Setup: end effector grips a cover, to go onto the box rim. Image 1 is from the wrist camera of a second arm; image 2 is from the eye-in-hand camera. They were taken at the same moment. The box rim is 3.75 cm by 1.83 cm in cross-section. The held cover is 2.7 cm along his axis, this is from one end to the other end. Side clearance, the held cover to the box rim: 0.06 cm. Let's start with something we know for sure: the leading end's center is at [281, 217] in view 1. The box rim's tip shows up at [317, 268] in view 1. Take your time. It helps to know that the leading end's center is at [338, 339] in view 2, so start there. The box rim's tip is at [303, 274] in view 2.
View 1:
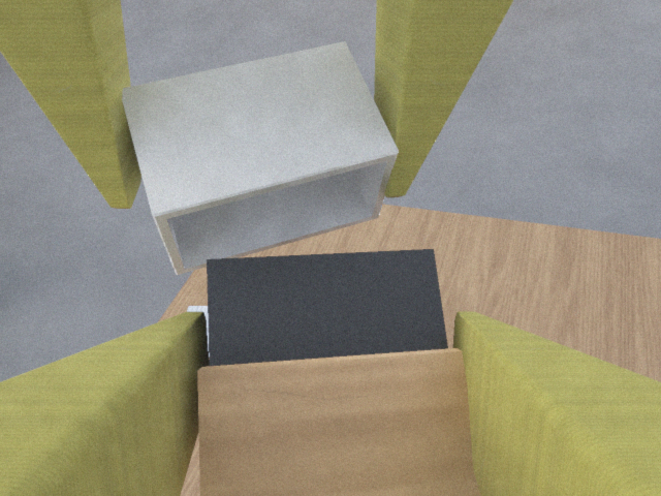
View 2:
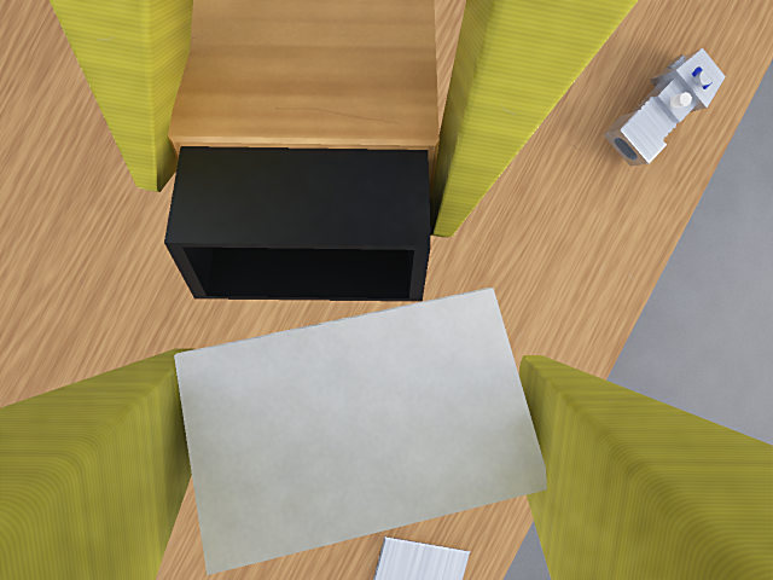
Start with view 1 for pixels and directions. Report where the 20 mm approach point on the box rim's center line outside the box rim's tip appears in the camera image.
[308, 166]
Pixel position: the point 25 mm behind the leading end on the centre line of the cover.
[243, 113]
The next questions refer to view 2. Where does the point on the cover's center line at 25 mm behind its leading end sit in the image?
[376, 513]
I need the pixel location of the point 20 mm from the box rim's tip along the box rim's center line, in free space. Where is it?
[295, 401]
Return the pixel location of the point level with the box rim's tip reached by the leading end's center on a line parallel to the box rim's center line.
[341, 277]
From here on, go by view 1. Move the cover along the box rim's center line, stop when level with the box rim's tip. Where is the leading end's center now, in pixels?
[285, 271]
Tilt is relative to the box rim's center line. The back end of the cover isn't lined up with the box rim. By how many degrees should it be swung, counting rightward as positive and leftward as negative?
+15°
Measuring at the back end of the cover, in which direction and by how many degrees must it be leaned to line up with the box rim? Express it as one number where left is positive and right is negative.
-15°
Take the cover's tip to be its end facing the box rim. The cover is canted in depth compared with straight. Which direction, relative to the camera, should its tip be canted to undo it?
Away from the camera
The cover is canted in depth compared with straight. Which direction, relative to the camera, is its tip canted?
Toward the camera
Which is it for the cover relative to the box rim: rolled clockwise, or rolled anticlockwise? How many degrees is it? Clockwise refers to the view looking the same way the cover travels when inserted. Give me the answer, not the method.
Clockwise, 1 deg
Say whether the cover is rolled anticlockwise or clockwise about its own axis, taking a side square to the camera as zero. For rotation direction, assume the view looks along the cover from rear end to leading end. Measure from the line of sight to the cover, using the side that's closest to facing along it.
Anticlockwise
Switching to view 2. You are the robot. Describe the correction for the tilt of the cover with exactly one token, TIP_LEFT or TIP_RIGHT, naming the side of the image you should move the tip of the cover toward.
TIP_RIGHT
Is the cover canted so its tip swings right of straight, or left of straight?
Left
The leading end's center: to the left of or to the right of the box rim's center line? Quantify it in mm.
Right, 5.7 mm
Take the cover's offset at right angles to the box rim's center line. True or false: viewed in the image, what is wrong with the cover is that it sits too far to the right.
True
